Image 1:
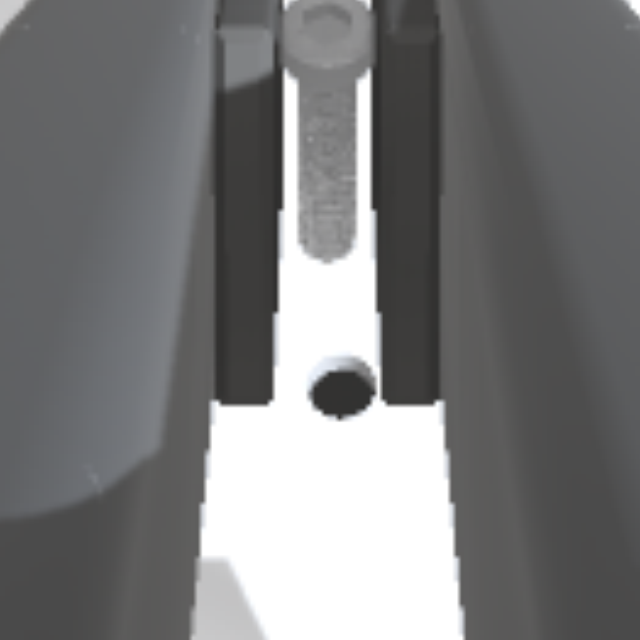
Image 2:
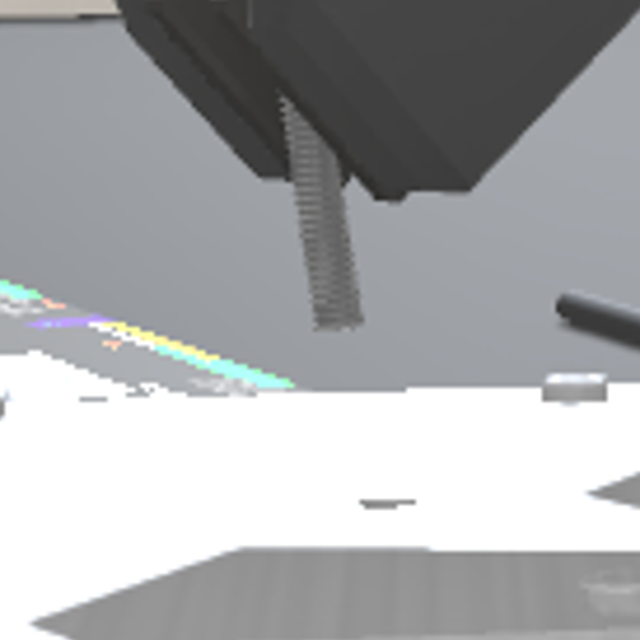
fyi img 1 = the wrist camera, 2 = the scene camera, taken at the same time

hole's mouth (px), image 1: x=341, y=385
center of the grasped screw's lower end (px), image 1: x=327, y=239
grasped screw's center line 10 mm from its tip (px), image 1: x=327, y=122
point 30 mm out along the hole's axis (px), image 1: x=322, y=90
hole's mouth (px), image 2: x=386, y=502
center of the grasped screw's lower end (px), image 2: x=339, y=326
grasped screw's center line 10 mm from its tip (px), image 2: x=312, y=153
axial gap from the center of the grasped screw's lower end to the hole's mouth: 10.7 mm
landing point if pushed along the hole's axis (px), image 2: x=349, y=510
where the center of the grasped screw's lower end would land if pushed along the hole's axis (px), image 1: x=333, y=336
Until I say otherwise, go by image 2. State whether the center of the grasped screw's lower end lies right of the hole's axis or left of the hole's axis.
left
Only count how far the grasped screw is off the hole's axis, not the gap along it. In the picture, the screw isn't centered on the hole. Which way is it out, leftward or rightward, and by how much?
Leftward, 2.2 mm
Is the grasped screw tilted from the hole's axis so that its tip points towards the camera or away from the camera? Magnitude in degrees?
2 deg away
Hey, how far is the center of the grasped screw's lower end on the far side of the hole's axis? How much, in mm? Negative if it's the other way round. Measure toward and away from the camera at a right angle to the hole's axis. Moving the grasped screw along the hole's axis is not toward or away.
-1.9
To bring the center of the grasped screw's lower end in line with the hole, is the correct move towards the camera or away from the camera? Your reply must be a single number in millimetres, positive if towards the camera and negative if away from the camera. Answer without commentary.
-1.9
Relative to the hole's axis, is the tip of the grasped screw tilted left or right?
right
